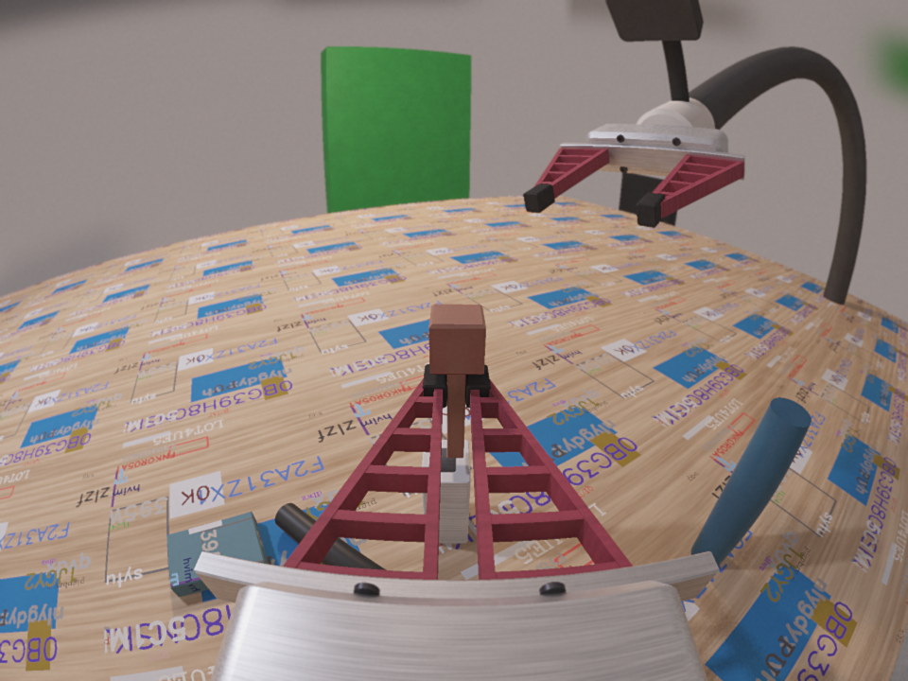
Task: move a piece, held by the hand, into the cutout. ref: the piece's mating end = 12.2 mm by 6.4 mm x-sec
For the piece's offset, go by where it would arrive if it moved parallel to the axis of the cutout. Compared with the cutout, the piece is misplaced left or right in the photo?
Right
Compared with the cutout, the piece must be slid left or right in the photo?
Left
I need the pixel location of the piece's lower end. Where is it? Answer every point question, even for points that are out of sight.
[455, 448]
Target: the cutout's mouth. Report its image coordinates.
[446, 459]
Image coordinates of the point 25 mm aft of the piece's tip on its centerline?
[456, 397]
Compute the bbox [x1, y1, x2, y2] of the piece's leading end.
[449, 439, 461, 458]
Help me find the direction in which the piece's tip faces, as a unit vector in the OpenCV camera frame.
[-0.01, 0.88, 0.47]
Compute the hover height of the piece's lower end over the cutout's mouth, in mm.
7
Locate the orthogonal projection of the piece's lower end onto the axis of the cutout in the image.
[446, 447]
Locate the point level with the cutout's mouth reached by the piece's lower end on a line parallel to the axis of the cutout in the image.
[455, 460]
